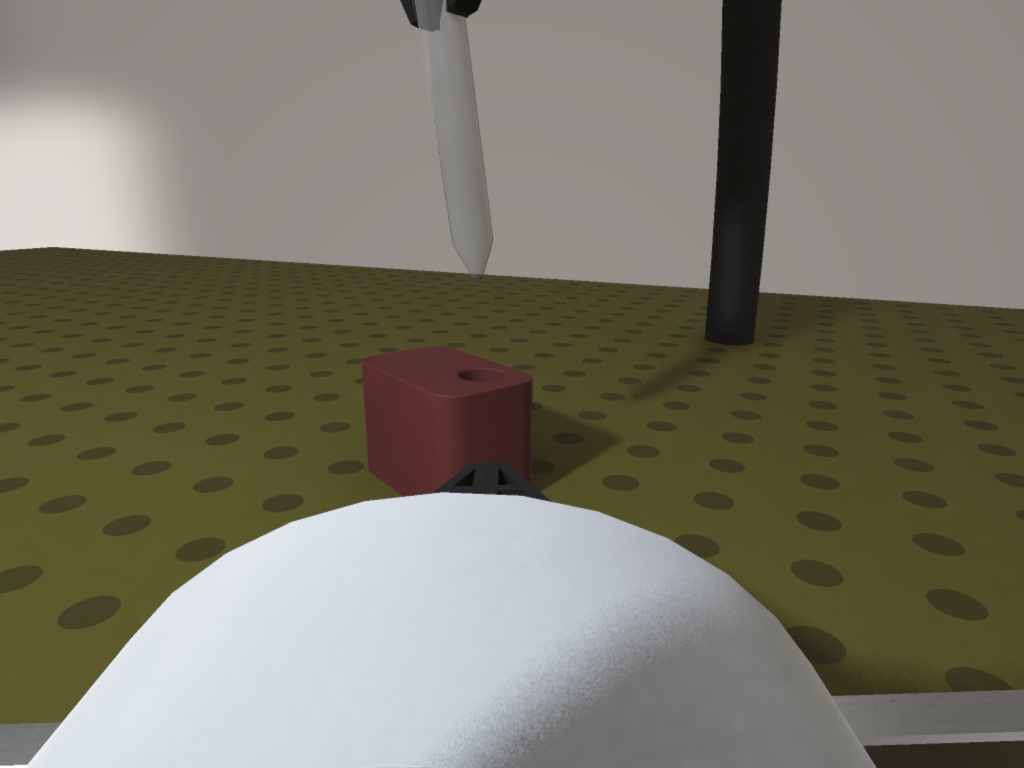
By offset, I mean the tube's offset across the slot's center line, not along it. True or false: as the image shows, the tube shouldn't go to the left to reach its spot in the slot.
True
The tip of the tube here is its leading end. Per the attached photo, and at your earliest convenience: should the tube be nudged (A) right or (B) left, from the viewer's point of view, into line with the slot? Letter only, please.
A
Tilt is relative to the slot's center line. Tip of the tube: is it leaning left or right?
Right.
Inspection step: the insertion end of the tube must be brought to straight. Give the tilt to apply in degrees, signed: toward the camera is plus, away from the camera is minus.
6.6°
